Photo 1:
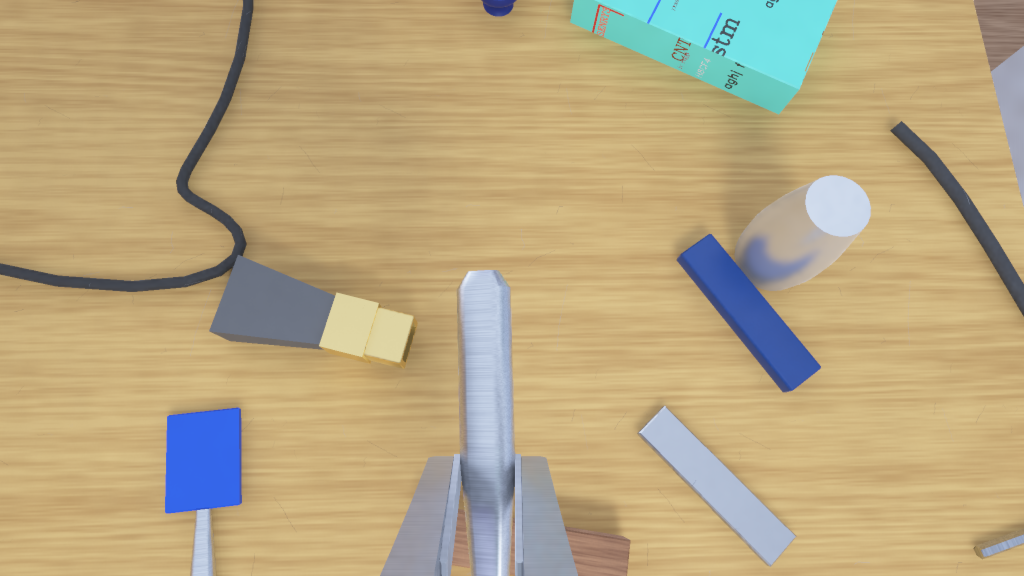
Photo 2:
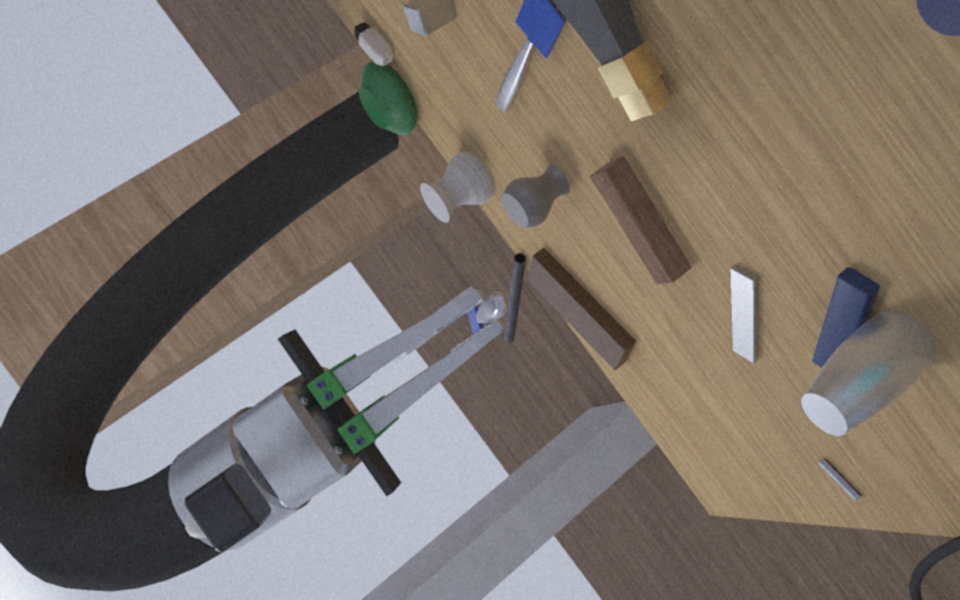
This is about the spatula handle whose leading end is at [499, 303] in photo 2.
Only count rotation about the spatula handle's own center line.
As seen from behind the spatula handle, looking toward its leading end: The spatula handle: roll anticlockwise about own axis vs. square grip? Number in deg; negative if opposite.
20
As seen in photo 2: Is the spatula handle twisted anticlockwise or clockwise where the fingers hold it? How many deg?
20 deg clockwise
